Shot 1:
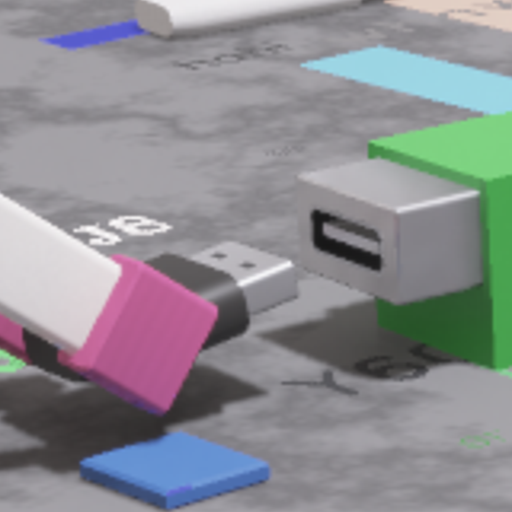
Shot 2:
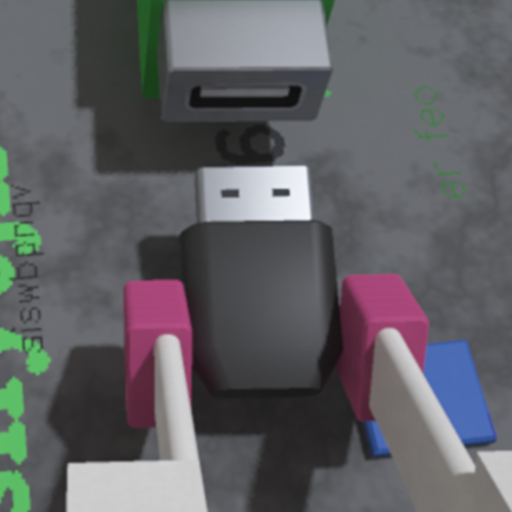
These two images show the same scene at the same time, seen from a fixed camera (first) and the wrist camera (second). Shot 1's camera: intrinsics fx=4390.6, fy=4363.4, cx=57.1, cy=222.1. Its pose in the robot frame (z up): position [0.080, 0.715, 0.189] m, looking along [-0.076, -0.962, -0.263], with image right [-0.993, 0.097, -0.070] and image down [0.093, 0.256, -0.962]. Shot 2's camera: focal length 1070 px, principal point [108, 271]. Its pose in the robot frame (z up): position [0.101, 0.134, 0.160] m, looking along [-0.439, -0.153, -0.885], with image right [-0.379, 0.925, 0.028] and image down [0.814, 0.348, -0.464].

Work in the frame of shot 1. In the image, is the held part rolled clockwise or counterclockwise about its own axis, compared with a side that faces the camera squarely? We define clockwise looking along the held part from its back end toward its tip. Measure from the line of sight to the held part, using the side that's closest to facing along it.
clockwise
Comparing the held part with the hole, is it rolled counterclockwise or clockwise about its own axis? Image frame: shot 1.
counterclockwise
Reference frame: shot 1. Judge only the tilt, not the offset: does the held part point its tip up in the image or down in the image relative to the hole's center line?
up
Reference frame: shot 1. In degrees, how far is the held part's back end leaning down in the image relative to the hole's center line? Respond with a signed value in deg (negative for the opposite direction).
8
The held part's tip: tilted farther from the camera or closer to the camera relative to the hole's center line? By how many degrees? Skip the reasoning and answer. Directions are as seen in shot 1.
closer, 3°
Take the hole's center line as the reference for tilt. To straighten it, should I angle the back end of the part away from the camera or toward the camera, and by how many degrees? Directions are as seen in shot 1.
Toward the camera, 3 degrees
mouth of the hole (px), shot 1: [346, 240]
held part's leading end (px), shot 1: [264, 268]
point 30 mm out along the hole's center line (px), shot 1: [166, 280]
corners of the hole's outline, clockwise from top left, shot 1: [310, 207], [380, 231], [382, 273], [313, 247]
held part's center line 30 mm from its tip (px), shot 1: [84, 341]
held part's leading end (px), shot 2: [251, 173]
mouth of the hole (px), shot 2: [245, 96]
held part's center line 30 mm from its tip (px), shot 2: [263, 357]
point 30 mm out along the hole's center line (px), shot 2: [262, 258]
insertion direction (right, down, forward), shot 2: [-0.03, -0.89, 0.46]
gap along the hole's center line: 14 mm
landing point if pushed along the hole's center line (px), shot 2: [243, 102]
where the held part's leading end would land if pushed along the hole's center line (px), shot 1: [346, 250]
